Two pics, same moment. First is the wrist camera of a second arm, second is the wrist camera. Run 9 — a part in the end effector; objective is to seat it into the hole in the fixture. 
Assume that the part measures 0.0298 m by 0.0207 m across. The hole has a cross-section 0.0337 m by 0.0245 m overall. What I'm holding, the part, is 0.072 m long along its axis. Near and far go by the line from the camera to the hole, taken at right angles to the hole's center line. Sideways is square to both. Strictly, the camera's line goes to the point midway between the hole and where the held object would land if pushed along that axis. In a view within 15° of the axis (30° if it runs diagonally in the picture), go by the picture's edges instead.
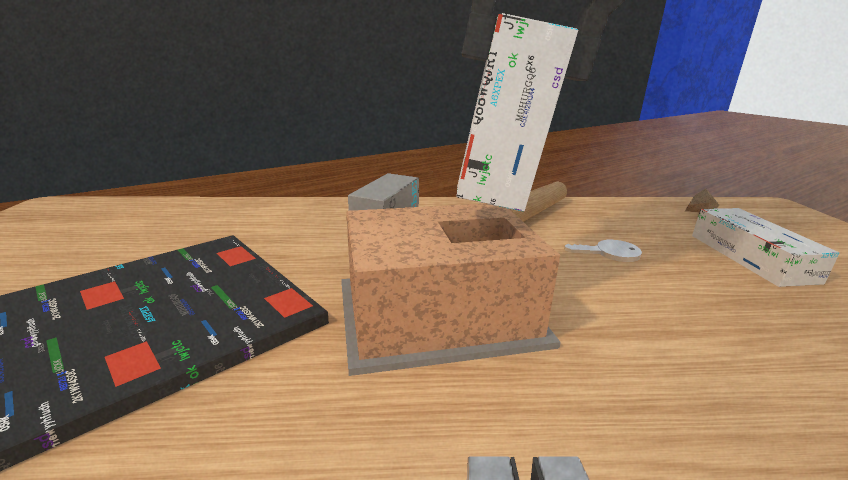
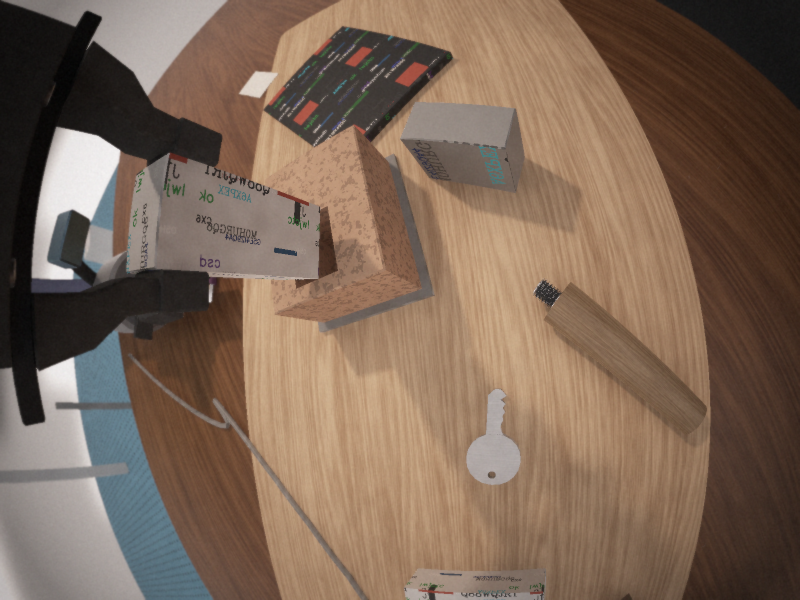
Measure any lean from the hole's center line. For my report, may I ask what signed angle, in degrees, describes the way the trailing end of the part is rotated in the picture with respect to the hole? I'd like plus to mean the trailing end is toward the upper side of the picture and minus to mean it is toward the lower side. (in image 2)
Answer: -7°
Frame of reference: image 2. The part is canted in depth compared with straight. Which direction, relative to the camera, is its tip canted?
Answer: Away from the camera
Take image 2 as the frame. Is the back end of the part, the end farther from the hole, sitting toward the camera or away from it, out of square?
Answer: Toward the camera
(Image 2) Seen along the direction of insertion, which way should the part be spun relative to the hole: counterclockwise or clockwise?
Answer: It should be spun counterclockwise.
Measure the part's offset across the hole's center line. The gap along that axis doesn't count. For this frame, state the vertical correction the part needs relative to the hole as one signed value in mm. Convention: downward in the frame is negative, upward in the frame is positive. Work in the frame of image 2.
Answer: +1.0 mm
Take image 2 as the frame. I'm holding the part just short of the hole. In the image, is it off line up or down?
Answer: down
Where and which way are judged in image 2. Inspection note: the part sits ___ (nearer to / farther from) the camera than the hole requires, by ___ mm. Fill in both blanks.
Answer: Nearer to, 5.8 mm
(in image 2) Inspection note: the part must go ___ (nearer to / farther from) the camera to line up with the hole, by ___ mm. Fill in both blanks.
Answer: Farther from, 5.8 mm
